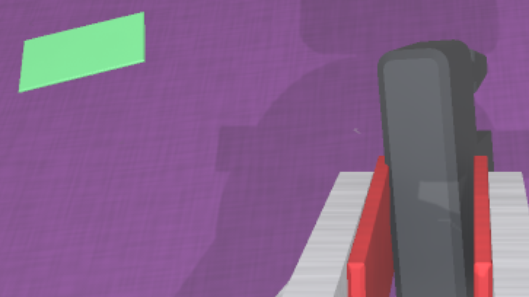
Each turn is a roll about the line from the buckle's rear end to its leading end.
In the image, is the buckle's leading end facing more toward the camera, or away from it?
Away
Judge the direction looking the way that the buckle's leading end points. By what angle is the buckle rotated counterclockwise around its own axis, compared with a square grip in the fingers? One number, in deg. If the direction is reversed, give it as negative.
4
